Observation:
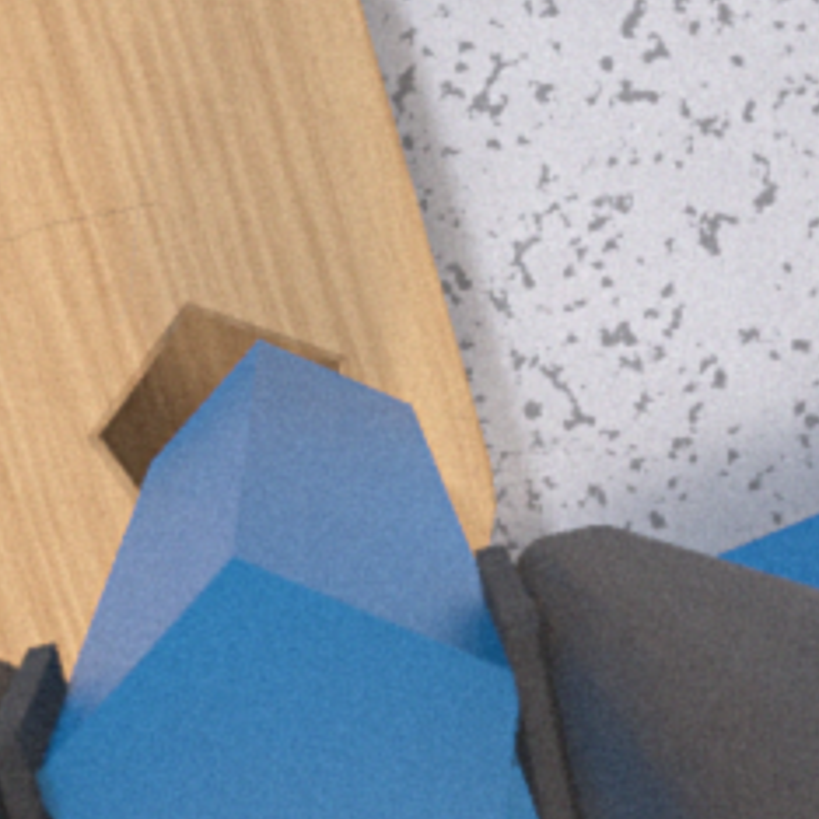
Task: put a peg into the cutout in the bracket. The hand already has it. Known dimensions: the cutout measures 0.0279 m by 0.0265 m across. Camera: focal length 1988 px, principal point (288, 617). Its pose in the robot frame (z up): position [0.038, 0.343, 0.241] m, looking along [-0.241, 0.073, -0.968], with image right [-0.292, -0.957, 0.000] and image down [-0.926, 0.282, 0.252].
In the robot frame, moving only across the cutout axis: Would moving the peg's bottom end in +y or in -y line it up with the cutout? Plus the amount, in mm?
+y, 5.9 mm

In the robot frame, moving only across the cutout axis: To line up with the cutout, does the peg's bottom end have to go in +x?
Yes

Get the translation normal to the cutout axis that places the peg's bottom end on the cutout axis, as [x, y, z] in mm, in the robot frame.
[3.3, 5.9, 0.0]

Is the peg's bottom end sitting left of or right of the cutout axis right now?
Right

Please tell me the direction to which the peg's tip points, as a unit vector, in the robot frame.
[0.00, 0.00, -1.00]

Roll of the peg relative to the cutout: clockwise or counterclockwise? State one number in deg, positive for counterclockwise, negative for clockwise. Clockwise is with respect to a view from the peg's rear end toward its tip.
-4

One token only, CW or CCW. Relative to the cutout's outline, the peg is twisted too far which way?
CW

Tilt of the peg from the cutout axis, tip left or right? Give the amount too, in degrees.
0°

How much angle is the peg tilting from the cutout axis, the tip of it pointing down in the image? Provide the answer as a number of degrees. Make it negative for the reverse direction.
0

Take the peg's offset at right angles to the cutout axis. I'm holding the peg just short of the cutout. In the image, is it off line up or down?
down

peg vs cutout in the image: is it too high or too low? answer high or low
low
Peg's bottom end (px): (290, 476)
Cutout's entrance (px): (230, 440)
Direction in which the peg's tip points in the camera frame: [0.00, -0.25, 0.97]
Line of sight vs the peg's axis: 11°

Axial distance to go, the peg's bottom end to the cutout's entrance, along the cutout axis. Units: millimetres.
Hard to tell from nearly end-on: about 0 to 16 mm. A look from the side would help.
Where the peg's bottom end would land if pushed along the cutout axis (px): (290, 453)
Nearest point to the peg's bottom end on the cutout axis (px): (226, 461)
